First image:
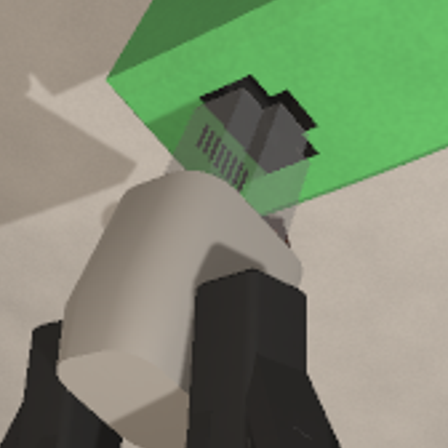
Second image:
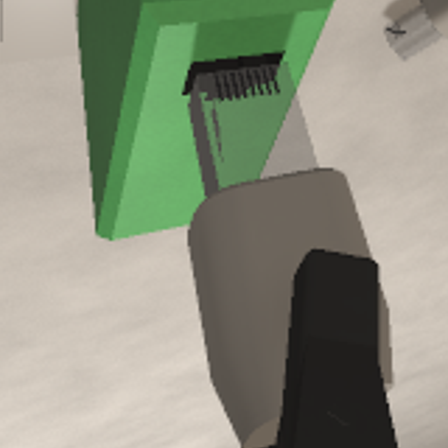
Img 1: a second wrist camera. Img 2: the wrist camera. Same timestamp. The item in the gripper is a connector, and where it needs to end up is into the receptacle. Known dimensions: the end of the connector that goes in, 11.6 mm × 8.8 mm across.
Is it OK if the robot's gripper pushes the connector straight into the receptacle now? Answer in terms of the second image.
Yes. It's lined up and straight, so guide it straight in.
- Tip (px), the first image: [253, 134]
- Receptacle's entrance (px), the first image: [259, 126]
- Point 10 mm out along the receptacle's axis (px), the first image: [233, 190]
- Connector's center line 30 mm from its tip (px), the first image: [161, 358]
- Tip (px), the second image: [237, 82]
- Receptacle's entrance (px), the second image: [233, 73]
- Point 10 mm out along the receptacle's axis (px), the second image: [251, 148]
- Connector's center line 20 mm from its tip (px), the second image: [278, 248]
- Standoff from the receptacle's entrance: 1 mm
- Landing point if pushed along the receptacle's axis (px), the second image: [235, 72]
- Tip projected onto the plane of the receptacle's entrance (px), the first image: [257, 125]
